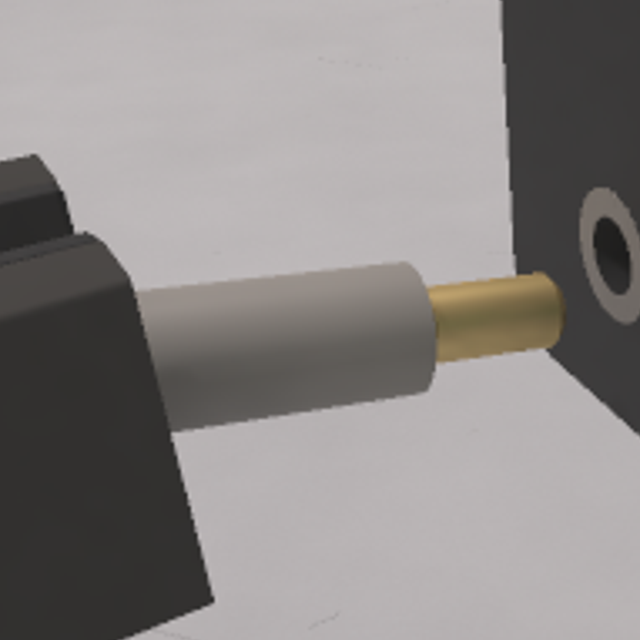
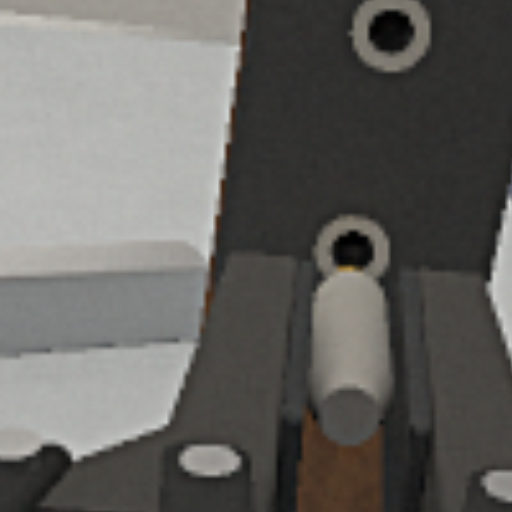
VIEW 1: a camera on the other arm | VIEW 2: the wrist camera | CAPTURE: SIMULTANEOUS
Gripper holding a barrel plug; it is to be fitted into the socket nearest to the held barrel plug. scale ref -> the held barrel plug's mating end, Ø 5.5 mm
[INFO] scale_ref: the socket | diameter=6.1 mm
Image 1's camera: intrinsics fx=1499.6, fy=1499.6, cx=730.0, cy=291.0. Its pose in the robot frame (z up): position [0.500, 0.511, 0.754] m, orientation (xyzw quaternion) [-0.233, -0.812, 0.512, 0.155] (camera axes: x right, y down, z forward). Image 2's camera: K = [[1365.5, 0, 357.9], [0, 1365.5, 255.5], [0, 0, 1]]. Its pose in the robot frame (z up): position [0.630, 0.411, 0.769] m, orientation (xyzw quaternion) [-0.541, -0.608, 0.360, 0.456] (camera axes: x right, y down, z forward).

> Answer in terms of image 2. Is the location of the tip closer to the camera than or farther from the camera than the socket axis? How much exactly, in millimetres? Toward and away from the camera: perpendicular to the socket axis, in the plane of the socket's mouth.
Farther, 3.1 mm

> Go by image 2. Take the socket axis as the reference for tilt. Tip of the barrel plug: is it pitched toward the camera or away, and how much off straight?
Away, 6°

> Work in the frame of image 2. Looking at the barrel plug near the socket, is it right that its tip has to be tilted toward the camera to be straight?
Yes
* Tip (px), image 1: [554, 308]
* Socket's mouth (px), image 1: [612, 255]
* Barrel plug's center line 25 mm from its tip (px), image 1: [205, 355]
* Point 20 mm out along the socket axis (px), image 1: [351, 317]
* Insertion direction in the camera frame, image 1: [0.84, -0.22, 0.49]
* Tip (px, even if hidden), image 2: [349, 285]
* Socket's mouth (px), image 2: [352, 251]
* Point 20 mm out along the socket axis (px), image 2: [352, 304]
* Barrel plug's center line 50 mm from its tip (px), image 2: [349, 407]
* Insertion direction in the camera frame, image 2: [0.00, -0.33, 0.94]
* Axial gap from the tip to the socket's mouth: 4.9 mm
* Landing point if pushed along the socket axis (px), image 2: [349, 272]
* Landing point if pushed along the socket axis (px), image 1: [613, 294]

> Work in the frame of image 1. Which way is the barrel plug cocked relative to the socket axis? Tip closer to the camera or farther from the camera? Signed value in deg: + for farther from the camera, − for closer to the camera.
2
